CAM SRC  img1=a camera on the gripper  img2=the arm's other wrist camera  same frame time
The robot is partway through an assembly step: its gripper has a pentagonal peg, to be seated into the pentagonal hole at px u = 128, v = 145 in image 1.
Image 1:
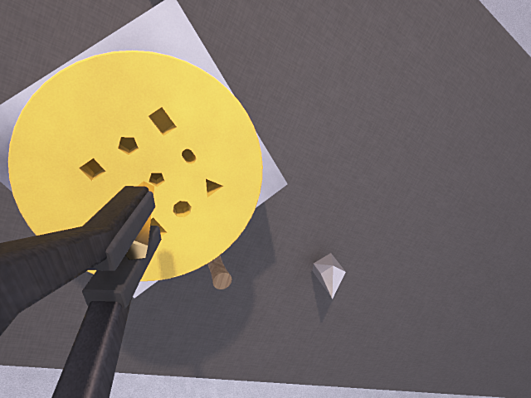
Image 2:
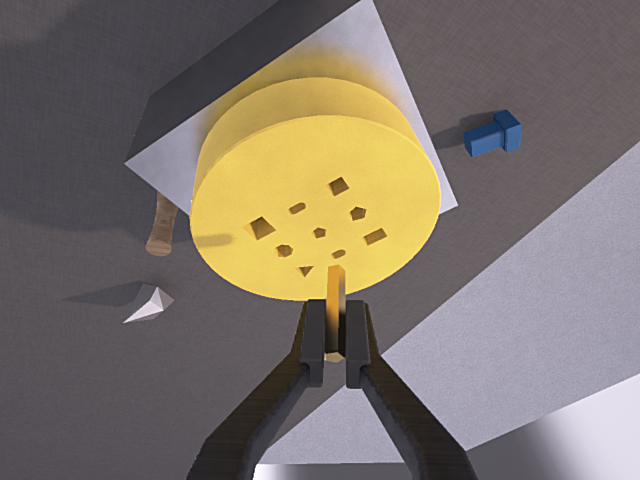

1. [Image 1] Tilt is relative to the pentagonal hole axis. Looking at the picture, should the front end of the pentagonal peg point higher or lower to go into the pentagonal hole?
lower
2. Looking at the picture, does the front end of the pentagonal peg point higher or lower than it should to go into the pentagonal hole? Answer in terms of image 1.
higher
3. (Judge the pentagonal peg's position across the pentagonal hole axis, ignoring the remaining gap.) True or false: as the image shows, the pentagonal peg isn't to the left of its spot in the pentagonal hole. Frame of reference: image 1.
True
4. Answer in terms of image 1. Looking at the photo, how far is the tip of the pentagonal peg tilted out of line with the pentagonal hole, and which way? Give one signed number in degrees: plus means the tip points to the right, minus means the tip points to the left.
6°
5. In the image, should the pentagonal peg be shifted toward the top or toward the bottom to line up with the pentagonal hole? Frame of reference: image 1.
Toward the top
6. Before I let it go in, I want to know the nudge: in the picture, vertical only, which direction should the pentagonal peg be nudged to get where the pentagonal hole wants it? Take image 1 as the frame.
Up
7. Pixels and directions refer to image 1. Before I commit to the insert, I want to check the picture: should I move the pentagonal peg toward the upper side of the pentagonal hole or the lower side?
Move it toward the upper side in the picture.
